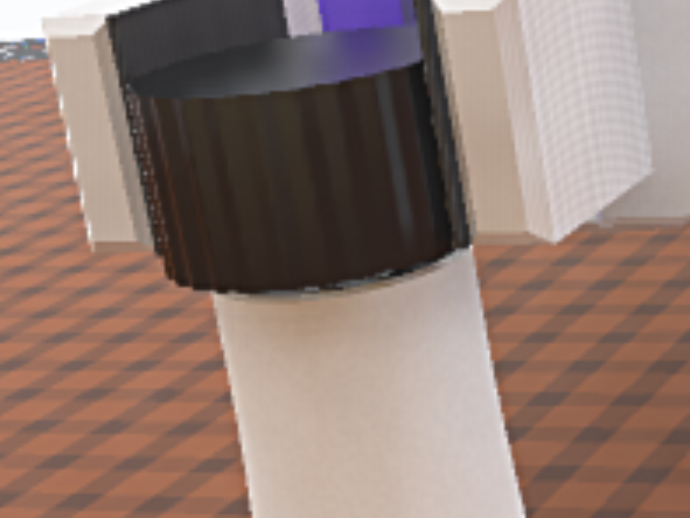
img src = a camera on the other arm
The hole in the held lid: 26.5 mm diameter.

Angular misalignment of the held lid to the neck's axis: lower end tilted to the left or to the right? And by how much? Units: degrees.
0°
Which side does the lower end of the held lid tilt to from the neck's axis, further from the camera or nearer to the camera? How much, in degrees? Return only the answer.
0°
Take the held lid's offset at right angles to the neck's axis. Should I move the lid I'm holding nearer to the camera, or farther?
I should move it farther.
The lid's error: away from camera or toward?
Toward the camera.
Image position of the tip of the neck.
(340, 256)
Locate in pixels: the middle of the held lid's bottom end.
(331, 242)
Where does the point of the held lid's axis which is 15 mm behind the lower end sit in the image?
(302, 83)
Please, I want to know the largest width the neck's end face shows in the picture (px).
254 px
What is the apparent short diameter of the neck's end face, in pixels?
63 px
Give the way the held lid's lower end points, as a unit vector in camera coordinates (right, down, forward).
[0.12, 0.95, 0.29]
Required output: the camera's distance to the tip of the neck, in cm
20.1 cm
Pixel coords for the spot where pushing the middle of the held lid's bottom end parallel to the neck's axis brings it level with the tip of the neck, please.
(337, 270)
